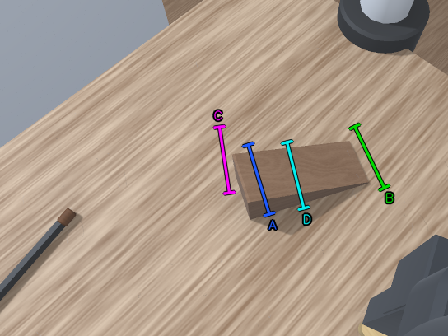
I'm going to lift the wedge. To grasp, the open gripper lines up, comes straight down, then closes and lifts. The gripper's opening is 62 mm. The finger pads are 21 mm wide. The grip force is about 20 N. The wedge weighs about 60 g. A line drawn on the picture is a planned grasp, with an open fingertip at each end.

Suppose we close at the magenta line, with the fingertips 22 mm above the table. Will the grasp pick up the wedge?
No
